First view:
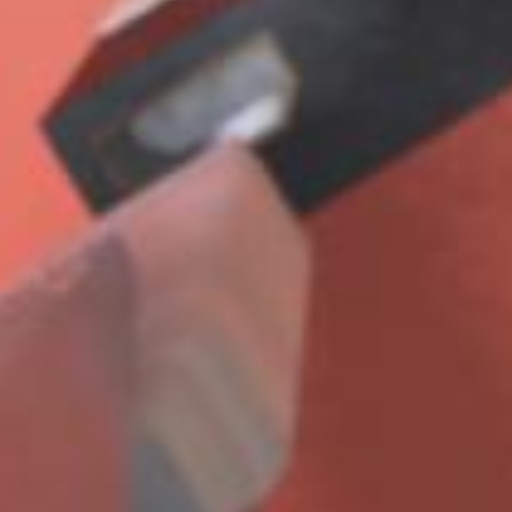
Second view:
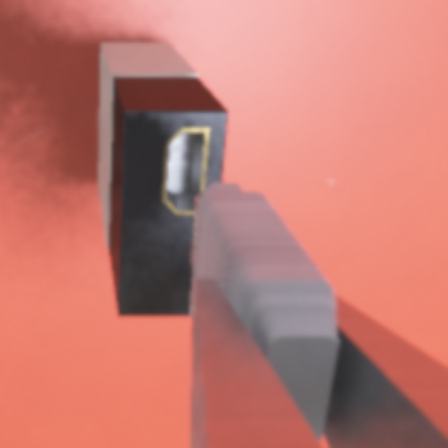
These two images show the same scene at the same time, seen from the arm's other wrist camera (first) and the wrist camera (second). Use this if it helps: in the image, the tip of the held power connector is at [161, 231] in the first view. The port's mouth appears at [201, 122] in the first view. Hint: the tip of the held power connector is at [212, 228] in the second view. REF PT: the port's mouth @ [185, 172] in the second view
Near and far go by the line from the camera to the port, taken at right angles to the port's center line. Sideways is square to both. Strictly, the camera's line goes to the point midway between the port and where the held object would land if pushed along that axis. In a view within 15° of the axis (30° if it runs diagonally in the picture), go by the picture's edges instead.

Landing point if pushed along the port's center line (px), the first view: [202, 122]
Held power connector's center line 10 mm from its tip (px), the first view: [142, 283]
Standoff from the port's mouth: 28.4 mm
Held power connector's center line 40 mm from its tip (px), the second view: [281, 371]
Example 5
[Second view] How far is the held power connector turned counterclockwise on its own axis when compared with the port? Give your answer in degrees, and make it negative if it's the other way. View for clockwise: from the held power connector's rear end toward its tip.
0.0
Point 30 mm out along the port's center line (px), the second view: [214, 232]
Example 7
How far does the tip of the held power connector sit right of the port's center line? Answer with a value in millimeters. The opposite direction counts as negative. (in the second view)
-0.1
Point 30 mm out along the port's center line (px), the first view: [157, 239]
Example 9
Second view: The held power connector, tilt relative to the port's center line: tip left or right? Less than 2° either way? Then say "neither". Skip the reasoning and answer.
neither
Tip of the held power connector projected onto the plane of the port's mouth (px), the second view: [185, 173]
